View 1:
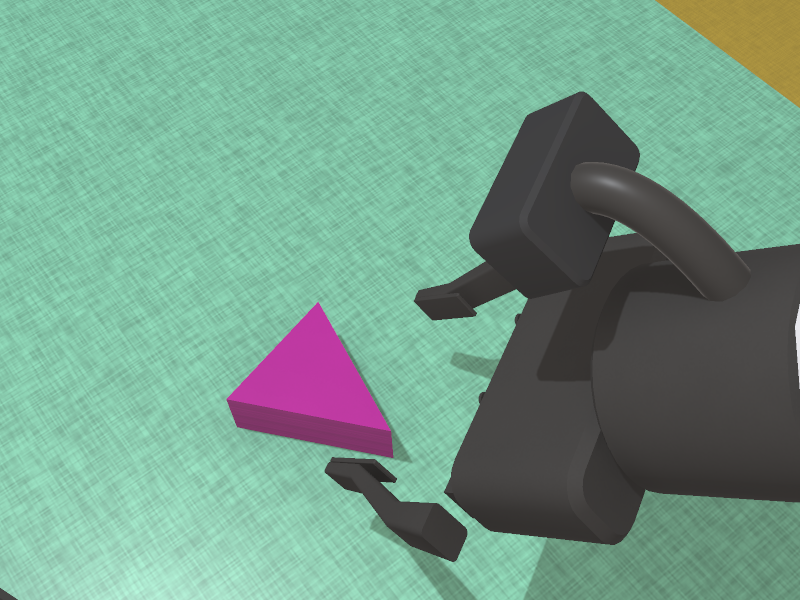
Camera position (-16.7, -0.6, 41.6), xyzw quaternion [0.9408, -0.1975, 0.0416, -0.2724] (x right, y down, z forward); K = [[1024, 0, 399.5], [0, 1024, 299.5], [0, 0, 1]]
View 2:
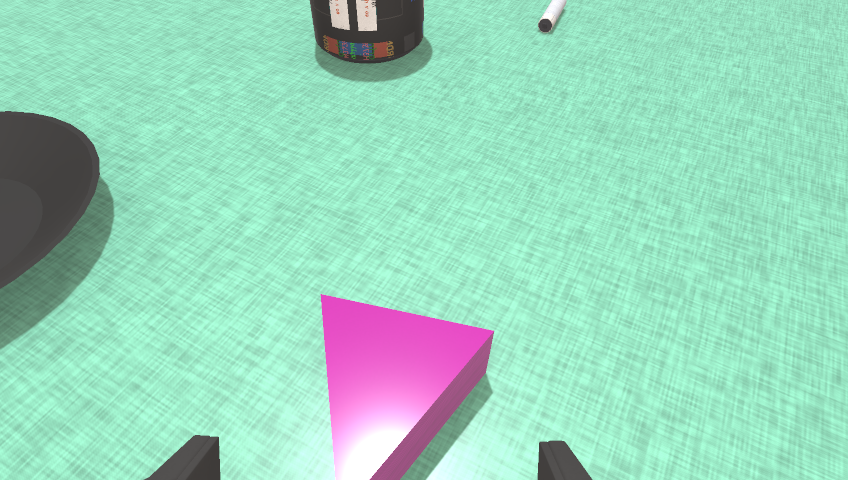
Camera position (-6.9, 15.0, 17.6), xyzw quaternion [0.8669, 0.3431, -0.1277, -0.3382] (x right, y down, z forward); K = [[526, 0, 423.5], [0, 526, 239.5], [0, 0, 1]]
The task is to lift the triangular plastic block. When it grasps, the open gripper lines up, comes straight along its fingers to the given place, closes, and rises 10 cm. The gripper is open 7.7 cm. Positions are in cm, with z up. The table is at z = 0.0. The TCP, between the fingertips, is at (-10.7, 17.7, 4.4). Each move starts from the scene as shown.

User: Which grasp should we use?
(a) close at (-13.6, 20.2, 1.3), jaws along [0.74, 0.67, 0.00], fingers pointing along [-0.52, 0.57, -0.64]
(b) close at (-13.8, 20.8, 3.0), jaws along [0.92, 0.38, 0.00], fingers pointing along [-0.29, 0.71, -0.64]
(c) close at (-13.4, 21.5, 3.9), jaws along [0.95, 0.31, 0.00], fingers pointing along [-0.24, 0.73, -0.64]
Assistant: (a)

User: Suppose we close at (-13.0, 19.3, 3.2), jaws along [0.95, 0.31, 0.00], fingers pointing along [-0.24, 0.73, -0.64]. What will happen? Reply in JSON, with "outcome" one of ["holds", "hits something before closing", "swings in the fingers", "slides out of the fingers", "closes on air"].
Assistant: {"outcome": "slides out of the fingers"}

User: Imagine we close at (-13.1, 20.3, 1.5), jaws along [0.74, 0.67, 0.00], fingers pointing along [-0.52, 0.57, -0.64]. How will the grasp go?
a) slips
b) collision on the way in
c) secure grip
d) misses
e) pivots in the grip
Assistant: c

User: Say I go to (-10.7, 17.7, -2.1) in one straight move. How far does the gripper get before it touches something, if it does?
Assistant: About 4.0 cm

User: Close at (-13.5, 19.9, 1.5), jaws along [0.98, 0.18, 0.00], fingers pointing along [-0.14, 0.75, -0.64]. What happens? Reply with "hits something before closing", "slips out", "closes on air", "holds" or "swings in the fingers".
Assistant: holds

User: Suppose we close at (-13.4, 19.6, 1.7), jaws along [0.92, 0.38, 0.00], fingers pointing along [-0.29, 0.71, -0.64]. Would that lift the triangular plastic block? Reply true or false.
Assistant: true

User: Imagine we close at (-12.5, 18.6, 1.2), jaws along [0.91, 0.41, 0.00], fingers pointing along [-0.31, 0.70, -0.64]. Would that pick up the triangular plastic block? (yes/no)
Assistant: yes

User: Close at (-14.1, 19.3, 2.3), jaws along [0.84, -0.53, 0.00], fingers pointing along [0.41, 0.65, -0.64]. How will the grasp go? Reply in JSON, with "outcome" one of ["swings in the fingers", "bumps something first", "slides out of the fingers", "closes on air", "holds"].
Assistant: {"outcome": "bumps something first"}

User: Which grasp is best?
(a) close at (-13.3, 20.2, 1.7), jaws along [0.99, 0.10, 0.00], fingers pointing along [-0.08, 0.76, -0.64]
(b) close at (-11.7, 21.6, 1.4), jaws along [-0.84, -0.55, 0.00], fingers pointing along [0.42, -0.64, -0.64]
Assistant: (a)

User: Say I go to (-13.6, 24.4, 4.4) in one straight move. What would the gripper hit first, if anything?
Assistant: Nothing

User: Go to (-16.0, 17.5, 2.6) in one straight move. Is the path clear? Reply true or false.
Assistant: false
